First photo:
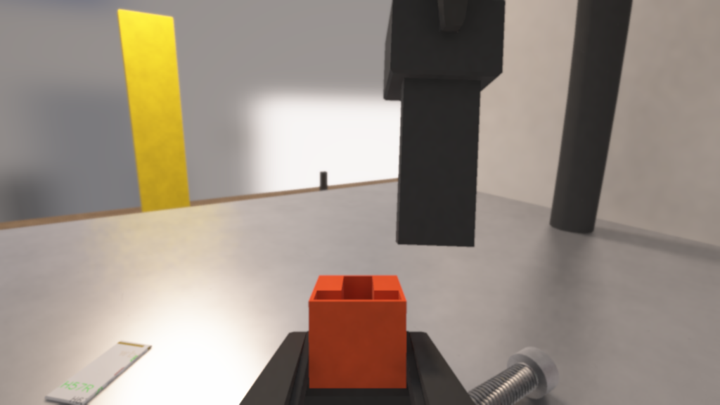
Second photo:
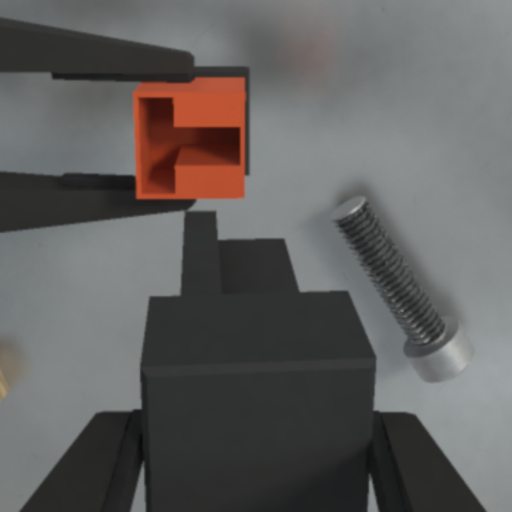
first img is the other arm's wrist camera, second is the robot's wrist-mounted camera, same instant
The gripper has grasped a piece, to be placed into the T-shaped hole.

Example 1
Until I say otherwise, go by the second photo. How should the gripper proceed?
Swing the piece's tail end 3° left, pivoting on its tip. Shift the piece 14 mm left and 23 mm towards the camera. Then push it straight in.
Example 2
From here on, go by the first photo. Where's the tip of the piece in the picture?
x=429, y=241
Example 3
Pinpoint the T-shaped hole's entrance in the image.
x=357, y=286
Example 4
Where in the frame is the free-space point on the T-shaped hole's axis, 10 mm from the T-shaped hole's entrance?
x=357, y=255
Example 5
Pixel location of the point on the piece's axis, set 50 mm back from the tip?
x=434, y=97
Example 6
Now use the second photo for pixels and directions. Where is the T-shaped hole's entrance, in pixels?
x=190, y=146
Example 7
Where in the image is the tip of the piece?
x=235, y=256
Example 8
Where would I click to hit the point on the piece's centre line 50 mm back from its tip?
x=248, y=369
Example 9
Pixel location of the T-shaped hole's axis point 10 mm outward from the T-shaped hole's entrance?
x=187, y=156
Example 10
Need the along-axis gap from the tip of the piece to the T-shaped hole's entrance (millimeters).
13 mm
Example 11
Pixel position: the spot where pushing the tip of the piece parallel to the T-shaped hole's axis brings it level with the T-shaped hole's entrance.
x=235, y=238
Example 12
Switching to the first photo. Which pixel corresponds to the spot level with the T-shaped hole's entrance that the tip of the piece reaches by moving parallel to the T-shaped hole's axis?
x=428, y=276
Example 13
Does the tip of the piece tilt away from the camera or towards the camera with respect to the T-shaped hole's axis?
Towards
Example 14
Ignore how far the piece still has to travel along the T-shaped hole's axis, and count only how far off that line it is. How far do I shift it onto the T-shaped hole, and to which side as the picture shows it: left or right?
24 mm to the left
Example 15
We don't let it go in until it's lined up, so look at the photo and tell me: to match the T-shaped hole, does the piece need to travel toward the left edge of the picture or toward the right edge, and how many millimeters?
Toward the left edge, 24 mm
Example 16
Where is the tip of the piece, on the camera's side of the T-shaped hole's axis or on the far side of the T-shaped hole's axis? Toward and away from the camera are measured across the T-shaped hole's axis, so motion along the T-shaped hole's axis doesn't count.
Far side
